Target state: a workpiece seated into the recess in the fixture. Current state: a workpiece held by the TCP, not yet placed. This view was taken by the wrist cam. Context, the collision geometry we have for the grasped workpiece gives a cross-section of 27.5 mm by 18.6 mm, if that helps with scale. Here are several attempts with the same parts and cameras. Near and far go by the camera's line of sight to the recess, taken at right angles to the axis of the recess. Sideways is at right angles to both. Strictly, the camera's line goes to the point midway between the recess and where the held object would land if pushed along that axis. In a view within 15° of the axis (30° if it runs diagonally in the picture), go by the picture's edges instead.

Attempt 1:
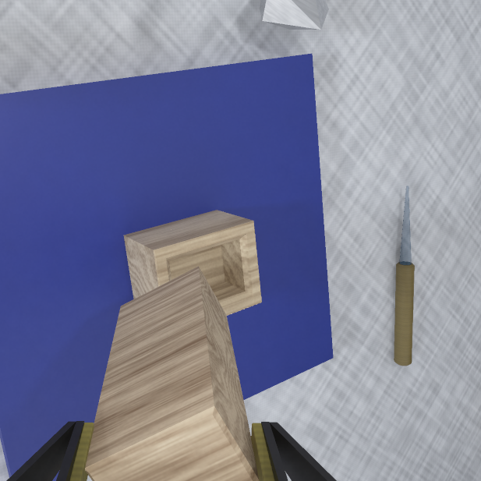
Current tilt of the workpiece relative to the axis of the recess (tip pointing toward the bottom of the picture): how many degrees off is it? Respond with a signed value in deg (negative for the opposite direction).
-20
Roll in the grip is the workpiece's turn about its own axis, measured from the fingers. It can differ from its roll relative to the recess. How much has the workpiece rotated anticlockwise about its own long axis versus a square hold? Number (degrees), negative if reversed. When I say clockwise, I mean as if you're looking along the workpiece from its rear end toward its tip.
29
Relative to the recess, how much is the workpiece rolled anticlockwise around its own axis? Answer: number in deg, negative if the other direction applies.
21
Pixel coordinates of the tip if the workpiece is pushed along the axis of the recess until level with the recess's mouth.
(153, 295)

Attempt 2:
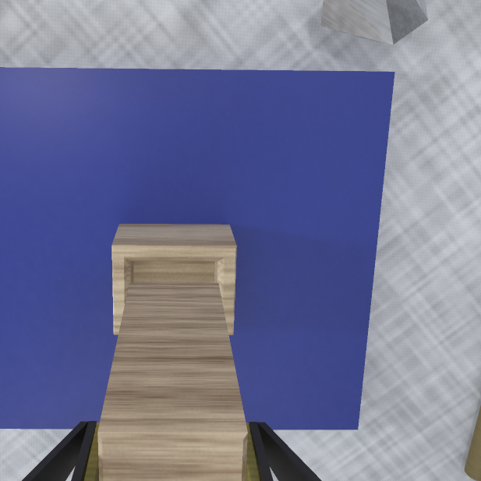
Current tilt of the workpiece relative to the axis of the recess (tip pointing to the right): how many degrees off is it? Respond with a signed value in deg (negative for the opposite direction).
0
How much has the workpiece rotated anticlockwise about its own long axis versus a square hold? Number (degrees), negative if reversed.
0
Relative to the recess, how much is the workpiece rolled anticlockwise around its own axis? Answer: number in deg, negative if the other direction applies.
0
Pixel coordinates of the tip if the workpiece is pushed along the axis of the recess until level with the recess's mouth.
(174, 291)

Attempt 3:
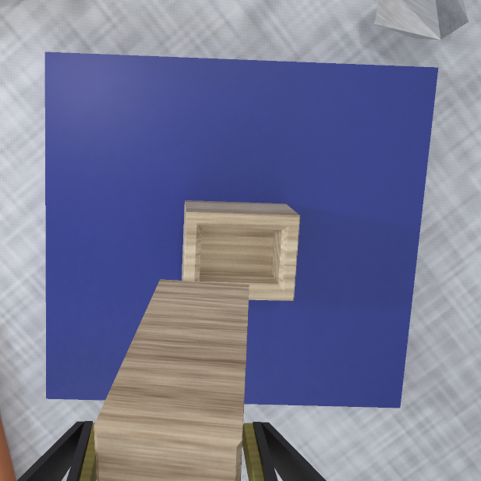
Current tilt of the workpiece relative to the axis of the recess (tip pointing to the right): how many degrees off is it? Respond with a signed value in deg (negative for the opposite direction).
10
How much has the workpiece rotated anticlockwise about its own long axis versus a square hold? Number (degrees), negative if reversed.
0
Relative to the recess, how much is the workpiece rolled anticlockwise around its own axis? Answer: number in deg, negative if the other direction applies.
2
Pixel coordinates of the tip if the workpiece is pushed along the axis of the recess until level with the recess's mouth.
(199, 277)
